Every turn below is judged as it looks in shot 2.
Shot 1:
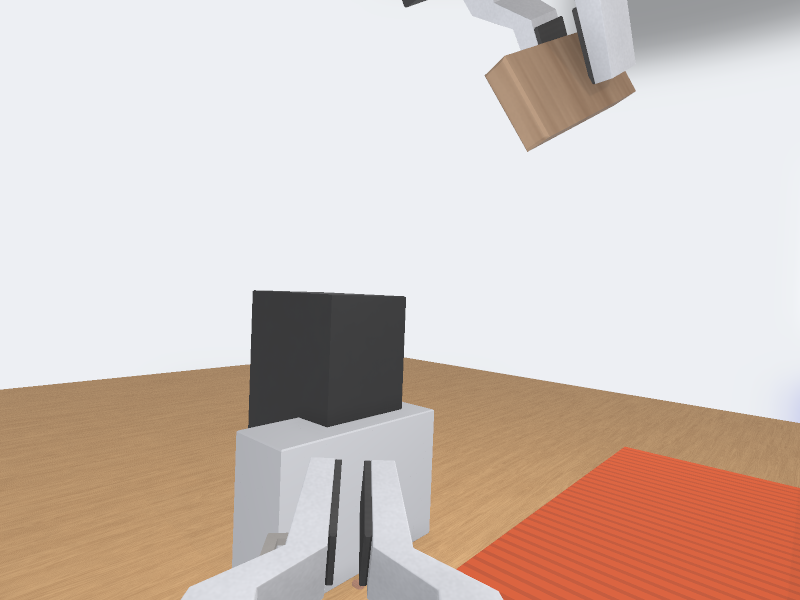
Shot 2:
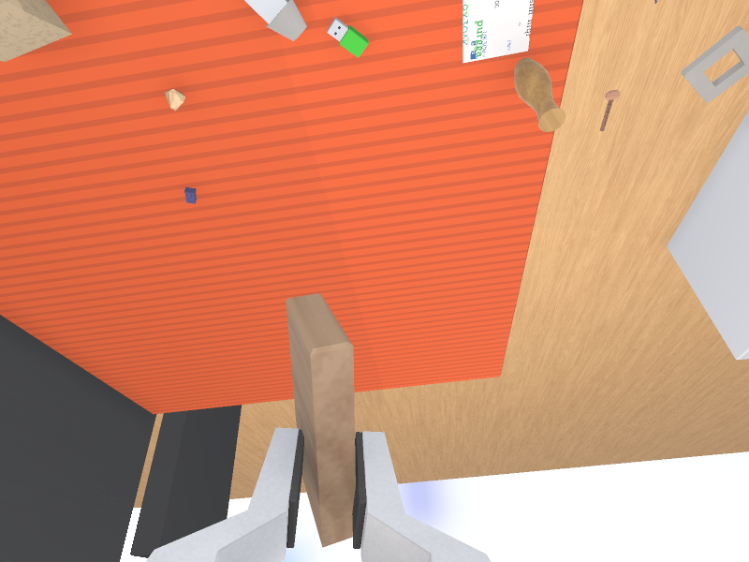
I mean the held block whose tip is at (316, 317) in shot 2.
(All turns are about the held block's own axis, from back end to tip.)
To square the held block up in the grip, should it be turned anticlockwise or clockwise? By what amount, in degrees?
Clockwise, 17.4 degrees
